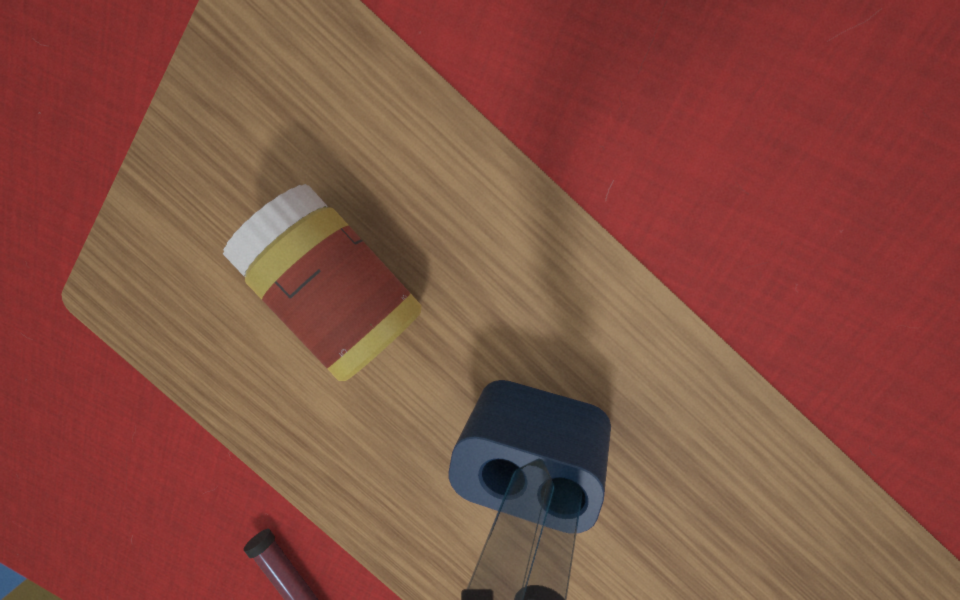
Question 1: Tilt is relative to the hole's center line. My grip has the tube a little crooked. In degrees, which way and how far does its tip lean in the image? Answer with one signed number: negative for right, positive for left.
-2°

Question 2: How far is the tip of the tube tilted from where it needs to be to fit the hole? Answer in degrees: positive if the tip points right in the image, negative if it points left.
+2°

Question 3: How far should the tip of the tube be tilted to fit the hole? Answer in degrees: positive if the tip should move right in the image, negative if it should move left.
-2°

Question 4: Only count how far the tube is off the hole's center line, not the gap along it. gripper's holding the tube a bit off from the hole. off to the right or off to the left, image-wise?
to the right

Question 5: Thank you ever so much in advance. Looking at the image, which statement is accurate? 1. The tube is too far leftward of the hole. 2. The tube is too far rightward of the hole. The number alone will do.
2

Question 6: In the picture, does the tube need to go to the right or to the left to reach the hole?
It needs to go to the left.

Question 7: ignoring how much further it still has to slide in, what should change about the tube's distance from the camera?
make it farther

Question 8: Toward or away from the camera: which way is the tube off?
Toward the camera

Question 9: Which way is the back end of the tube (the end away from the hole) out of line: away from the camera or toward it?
Toward it

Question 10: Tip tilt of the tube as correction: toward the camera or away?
As correction, the tip should be tilted 3° toward the camera.

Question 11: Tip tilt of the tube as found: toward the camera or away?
As found, the tip is tilted 3° away from the camera.
